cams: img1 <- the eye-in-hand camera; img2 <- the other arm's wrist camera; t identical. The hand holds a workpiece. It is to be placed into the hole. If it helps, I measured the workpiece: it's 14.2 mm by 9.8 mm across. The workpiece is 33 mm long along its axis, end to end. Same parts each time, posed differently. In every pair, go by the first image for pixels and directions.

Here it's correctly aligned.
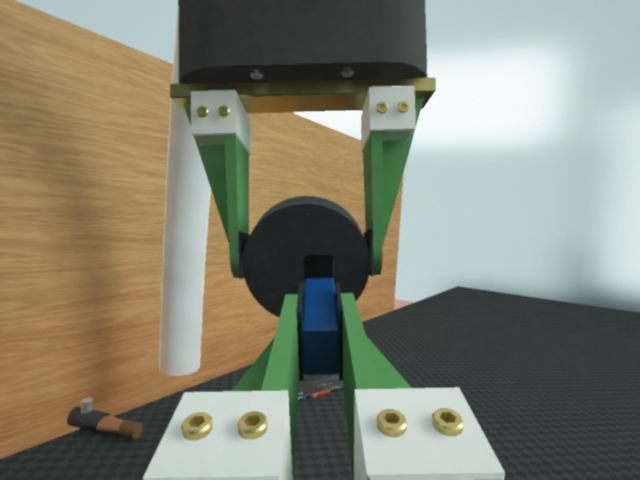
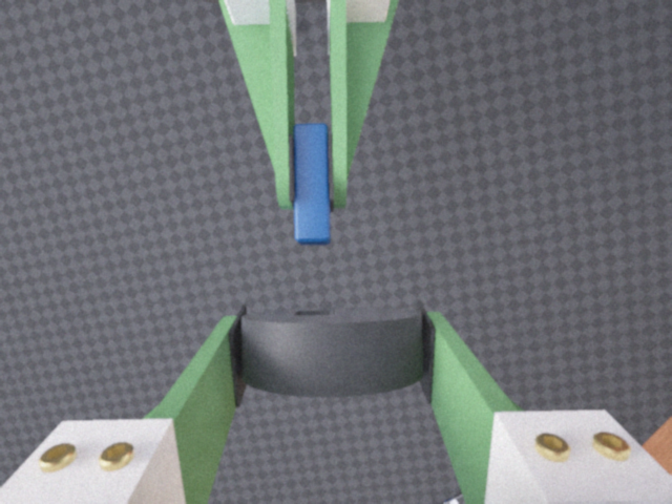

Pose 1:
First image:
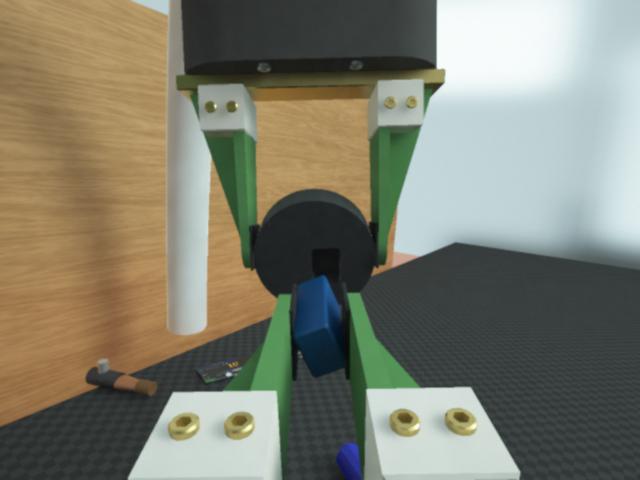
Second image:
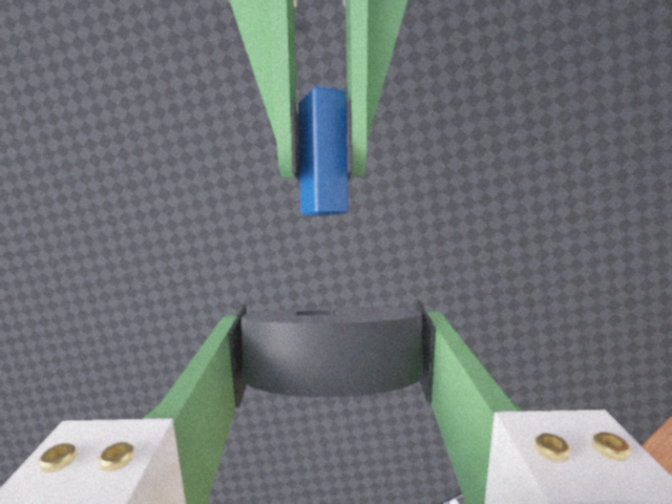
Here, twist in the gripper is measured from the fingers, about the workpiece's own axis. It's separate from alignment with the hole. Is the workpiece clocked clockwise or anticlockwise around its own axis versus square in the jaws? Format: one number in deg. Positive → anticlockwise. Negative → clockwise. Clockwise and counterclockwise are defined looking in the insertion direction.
22
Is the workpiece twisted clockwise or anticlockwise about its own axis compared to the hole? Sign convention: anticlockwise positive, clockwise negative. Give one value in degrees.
22
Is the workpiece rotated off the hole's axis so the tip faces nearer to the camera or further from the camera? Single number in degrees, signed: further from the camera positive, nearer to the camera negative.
7
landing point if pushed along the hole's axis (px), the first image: x=318, y=259

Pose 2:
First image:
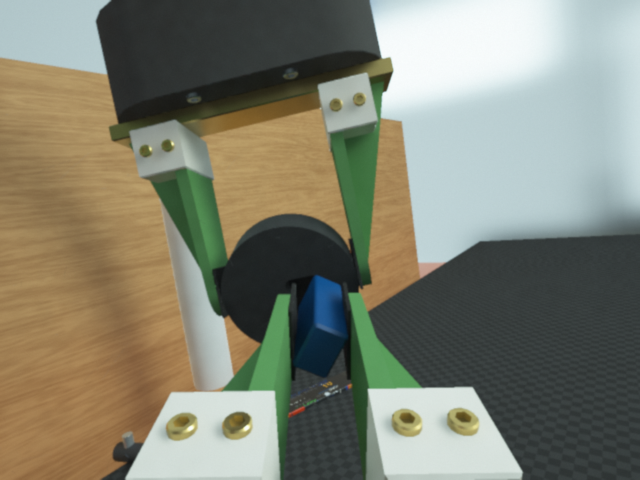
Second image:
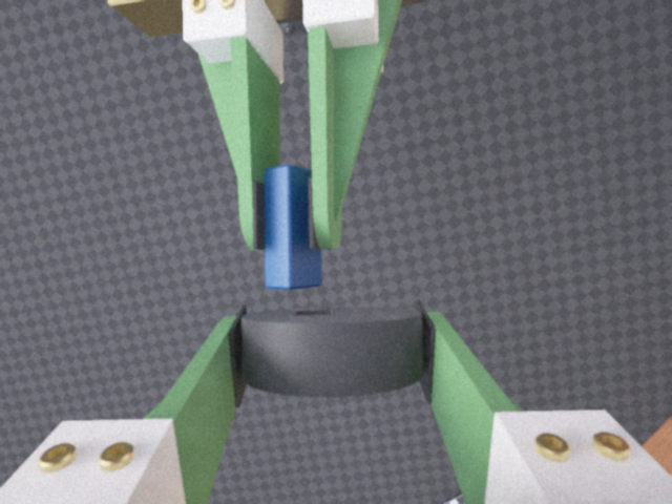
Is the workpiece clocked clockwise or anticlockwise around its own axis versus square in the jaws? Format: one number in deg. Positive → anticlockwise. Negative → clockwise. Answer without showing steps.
-26
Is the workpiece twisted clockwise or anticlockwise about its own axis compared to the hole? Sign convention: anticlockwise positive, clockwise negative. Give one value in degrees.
-37
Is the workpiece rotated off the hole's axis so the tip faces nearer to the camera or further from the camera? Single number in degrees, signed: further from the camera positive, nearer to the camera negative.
3
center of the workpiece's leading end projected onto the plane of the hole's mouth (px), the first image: x=318, y=287

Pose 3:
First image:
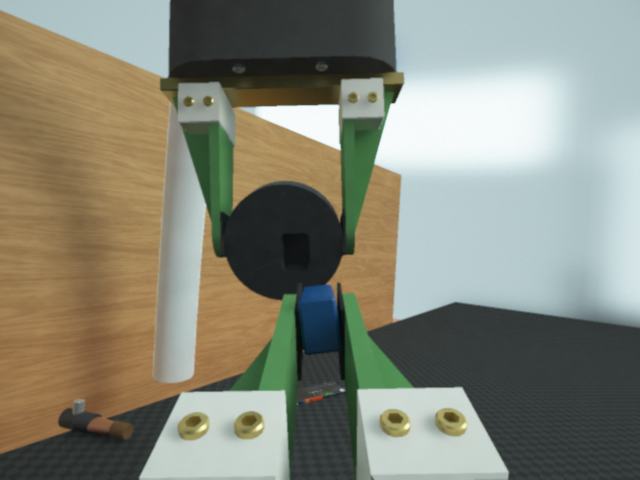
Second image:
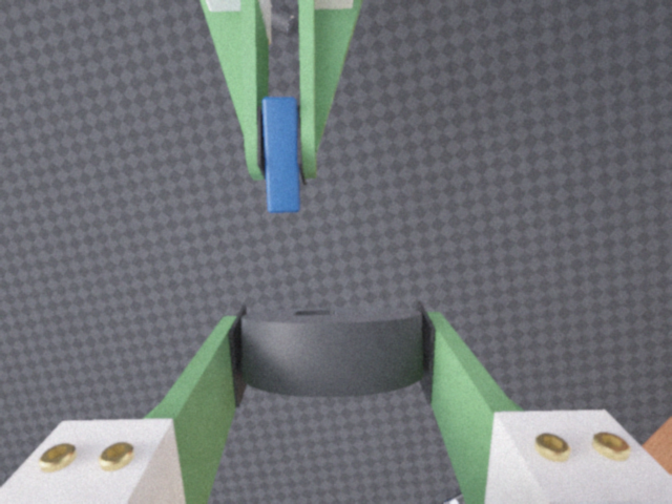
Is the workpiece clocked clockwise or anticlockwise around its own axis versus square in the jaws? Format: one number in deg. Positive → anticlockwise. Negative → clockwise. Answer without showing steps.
6
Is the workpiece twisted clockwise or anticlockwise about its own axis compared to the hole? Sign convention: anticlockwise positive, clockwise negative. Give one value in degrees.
6
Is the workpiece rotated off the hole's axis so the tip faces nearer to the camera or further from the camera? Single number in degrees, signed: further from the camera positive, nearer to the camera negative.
15
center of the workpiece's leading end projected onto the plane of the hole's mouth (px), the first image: x=319, y=275

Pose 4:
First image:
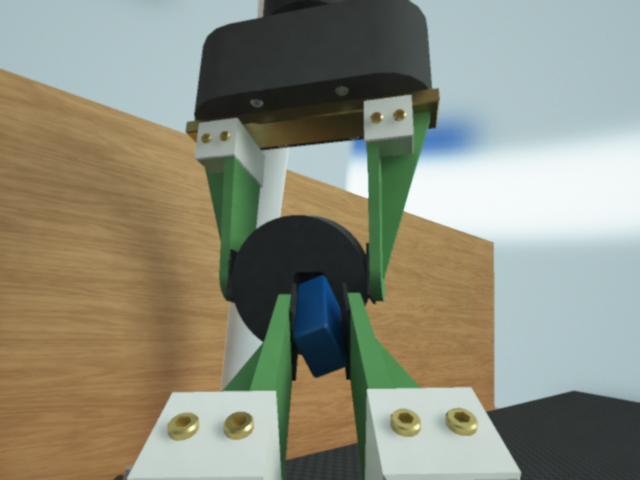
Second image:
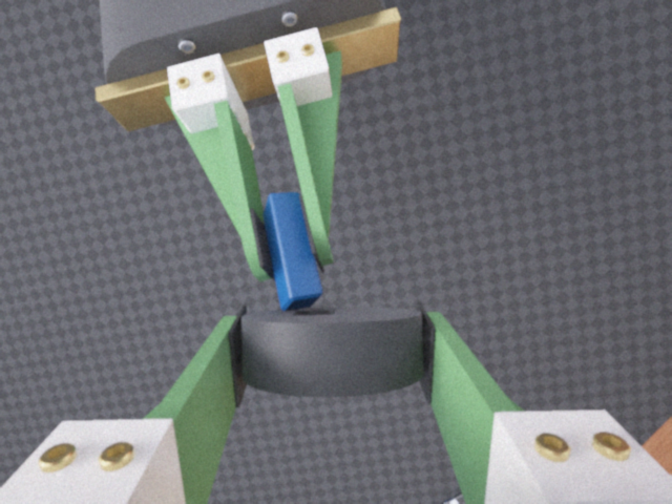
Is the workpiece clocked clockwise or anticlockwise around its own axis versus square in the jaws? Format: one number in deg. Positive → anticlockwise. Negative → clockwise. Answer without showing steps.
23
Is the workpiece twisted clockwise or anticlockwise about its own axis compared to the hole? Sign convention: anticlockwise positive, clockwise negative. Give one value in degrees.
19
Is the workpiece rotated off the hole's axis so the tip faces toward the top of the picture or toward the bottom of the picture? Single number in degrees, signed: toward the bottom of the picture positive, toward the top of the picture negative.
-14
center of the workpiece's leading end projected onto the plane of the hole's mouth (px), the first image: x=320, y=295
